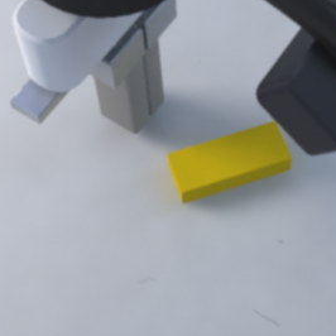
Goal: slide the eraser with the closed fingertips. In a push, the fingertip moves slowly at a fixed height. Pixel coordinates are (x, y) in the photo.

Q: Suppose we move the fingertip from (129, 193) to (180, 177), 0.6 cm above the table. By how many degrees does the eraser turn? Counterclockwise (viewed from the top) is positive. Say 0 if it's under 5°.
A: 0
